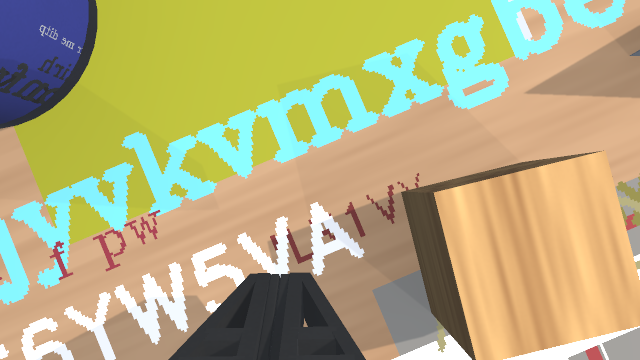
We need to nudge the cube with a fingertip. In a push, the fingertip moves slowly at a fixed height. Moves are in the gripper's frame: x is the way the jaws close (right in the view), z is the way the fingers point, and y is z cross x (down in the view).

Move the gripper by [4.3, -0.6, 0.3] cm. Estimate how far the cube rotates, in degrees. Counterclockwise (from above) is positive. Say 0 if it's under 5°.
0

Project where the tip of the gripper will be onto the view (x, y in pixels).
[471, 255]

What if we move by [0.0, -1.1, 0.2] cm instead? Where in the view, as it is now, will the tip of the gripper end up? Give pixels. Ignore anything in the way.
[281, 246]

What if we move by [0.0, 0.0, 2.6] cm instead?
[287, 227]

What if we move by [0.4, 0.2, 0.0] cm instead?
[300, 298]

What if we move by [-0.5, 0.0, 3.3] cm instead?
[272, 214]

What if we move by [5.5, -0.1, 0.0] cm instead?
[527, 284]
